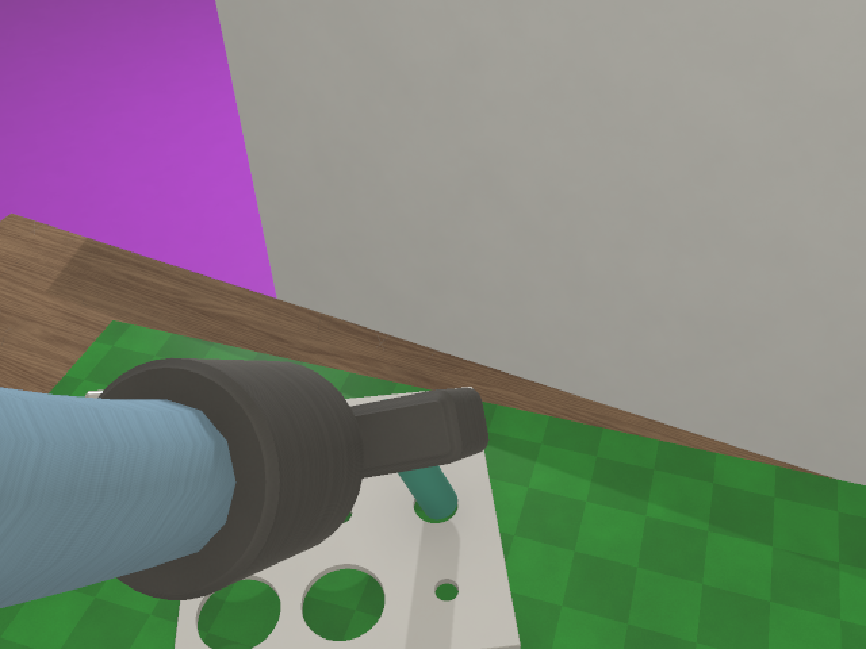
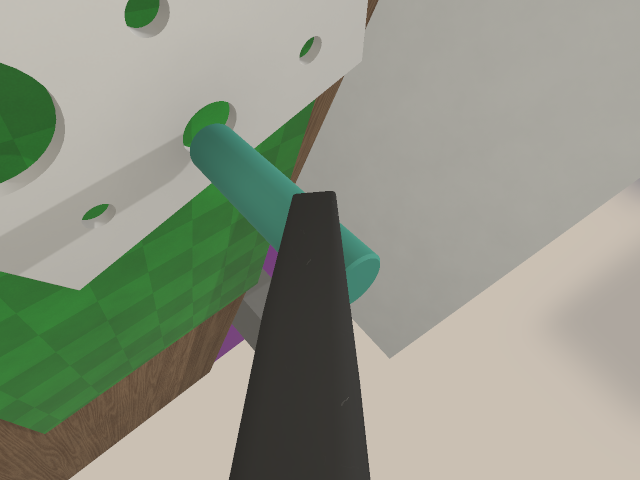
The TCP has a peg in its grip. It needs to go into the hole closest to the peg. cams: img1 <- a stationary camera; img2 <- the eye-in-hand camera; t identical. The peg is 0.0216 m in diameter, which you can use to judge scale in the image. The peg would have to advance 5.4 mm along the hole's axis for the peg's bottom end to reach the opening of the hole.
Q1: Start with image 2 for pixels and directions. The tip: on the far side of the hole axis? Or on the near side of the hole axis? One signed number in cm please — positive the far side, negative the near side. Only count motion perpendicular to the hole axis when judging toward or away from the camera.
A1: 0.21

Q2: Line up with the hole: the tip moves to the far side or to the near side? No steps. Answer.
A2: near side

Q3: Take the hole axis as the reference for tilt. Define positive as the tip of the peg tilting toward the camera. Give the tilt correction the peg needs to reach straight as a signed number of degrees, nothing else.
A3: 18

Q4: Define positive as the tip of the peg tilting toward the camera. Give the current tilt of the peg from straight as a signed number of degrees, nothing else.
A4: -18
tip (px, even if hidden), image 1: [441, 504]
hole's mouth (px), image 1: [435, 504]
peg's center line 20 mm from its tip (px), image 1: [429, 486]
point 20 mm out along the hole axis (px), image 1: [434, 483]
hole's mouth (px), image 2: [210, 129]
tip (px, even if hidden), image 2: [213, 146]
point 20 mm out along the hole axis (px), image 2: [240, 160]
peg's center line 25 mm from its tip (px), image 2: [244, 176]
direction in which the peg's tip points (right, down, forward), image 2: [-0.63, -0.59, 0.51]
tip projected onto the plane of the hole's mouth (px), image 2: [205, 138]
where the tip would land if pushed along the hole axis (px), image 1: [441, 509]

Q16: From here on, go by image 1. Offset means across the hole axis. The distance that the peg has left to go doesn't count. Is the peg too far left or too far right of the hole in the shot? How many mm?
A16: Right, 3.1 mm

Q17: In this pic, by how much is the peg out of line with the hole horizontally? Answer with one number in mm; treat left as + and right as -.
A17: -3.1 mm
